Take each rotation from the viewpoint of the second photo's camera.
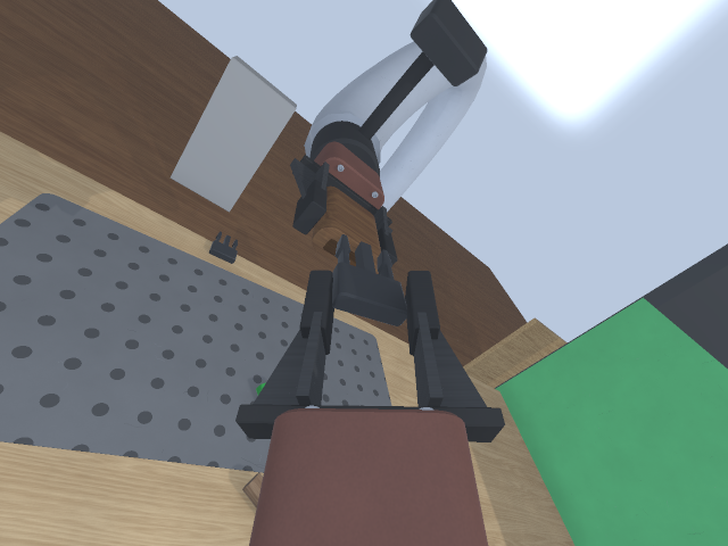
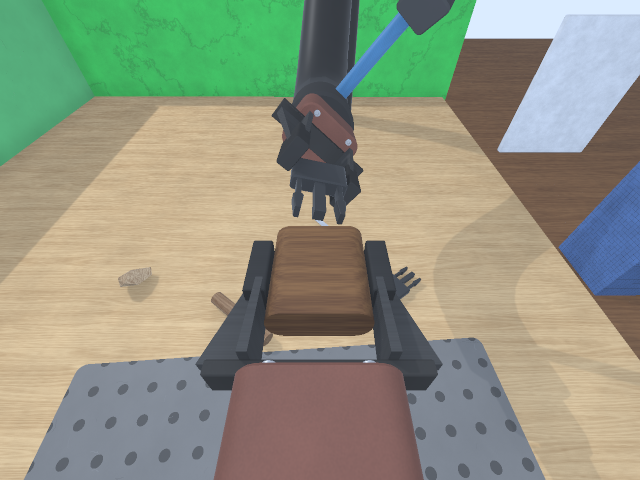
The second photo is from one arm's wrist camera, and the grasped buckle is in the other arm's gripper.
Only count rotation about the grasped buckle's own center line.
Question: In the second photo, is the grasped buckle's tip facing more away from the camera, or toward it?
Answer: Toward
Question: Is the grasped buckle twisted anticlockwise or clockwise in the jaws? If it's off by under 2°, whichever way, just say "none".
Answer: Anticlockwise
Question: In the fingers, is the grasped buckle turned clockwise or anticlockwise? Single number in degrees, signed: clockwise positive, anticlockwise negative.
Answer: -28
